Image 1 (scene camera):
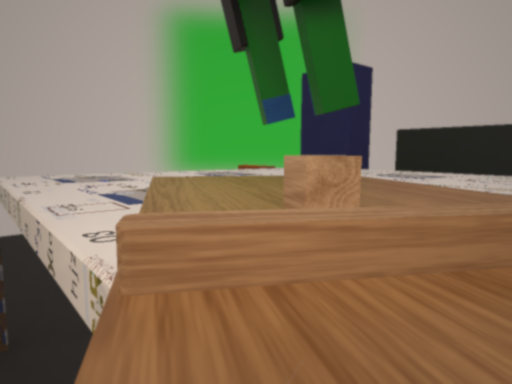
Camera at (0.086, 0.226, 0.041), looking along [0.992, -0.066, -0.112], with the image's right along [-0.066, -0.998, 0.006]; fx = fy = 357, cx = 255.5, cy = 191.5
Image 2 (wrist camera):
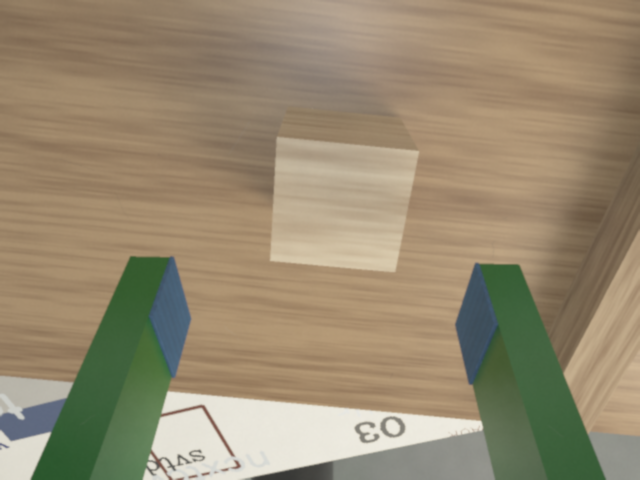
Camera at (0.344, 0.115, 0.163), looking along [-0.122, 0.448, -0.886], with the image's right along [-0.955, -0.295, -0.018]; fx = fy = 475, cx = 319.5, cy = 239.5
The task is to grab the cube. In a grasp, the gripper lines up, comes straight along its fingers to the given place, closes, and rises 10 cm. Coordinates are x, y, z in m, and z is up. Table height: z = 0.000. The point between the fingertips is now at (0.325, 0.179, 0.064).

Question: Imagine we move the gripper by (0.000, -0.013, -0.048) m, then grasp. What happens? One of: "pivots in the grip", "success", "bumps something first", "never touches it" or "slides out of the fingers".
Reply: success

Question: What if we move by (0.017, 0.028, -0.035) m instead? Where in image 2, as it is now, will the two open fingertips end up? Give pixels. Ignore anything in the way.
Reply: (148, 286) and (356, 290)

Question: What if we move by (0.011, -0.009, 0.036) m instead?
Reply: (68, 347) and (478, 356)

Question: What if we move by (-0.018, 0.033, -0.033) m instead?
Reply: (243, 326) and (445, 331)
